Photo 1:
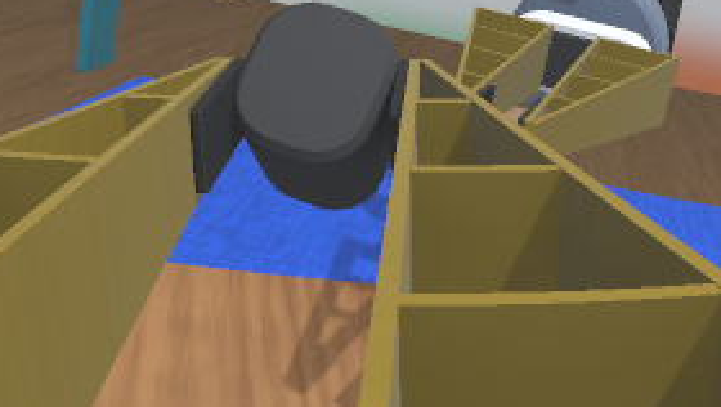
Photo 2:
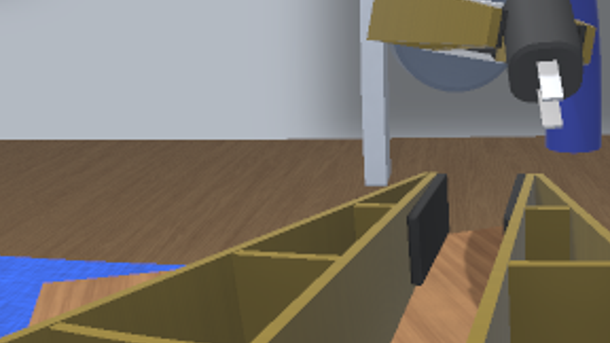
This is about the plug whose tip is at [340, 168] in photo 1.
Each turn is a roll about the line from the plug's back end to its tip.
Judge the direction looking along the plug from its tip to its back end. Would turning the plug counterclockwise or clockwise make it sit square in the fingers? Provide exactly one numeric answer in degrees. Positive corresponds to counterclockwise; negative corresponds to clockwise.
-19.0
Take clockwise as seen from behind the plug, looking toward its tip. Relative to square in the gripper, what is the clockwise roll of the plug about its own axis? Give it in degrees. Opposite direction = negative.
19.0
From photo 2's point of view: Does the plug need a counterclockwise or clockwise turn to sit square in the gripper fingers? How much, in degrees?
19.0 deg clockwise
